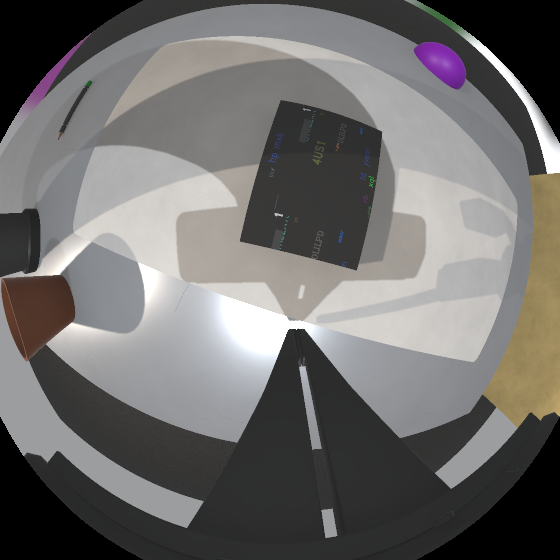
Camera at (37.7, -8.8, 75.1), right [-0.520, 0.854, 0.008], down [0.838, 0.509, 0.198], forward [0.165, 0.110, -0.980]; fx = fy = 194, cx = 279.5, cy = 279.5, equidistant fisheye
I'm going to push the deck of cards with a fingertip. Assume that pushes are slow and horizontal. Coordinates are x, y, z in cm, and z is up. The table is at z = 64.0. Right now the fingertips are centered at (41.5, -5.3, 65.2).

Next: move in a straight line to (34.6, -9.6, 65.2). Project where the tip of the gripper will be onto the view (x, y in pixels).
(295, 184)

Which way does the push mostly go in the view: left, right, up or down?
up

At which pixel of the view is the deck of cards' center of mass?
(317, 179)

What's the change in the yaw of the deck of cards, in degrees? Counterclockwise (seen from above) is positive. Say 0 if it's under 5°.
-10
